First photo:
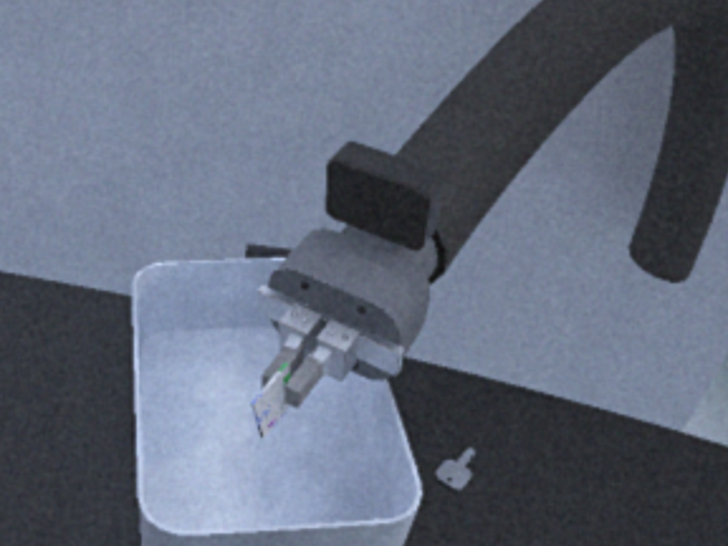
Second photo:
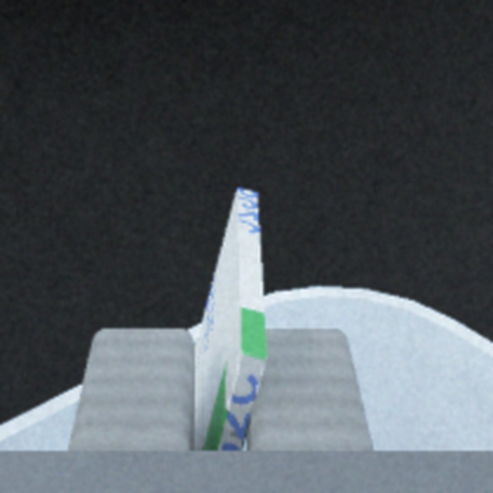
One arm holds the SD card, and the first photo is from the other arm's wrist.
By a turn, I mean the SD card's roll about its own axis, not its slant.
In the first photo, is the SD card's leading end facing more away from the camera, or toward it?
toward
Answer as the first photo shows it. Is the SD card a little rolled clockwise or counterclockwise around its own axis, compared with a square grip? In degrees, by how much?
counterclockwise, 14 degrees
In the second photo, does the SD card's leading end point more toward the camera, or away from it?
away
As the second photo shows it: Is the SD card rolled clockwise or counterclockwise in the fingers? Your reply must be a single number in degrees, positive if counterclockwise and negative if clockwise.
-14
